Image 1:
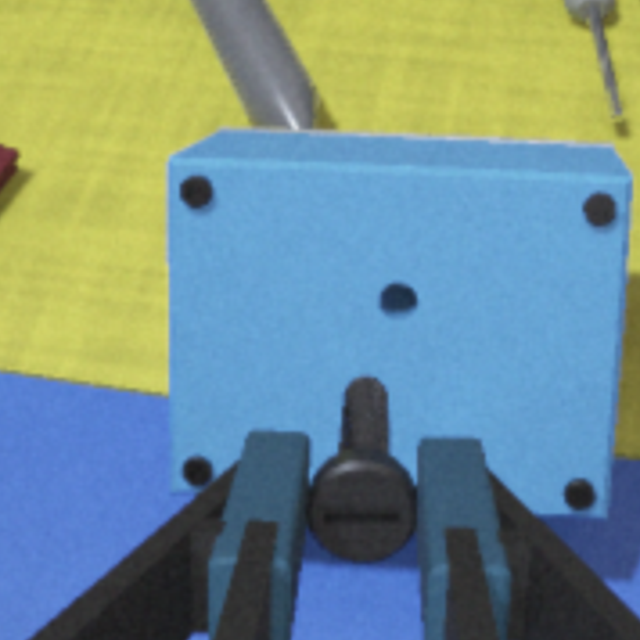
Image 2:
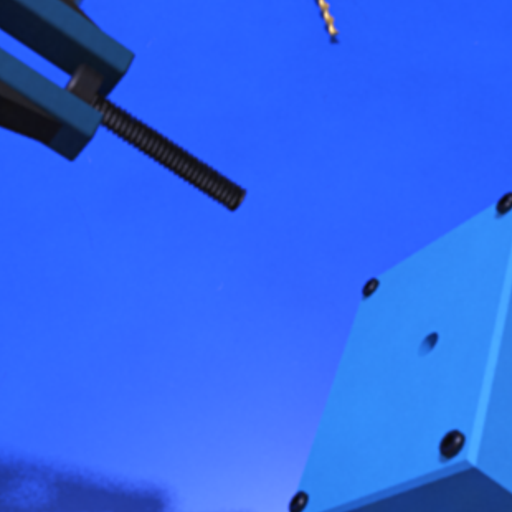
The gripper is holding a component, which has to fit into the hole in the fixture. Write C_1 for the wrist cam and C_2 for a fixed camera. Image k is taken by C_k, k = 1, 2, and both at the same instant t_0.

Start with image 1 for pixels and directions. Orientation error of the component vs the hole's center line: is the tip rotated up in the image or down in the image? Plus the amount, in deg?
0 deg
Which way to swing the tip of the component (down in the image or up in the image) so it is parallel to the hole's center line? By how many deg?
0 deg
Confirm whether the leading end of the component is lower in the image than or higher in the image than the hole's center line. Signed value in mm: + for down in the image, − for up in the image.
-0.1
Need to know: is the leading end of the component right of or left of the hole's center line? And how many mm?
0.0 mm
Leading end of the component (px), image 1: [366, 396]
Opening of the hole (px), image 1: [398, 301]
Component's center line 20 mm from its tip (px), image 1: [364, 447]
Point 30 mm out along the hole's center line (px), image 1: [382, 348]
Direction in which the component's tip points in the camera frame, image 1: [0.00, -0.20, 0.98]
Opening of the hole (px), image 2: [427, 344]
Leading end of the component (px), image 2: [239, 201]
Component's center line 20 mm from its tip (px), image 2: [158, 147]
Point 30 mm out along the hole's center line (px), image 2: [327, 268]
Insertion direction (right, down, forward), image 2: [0.77, 0.56, 0.31]
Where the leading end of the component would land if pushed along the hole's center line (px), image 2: [428, 344]
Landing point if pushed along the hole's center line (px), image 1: [398, 300]
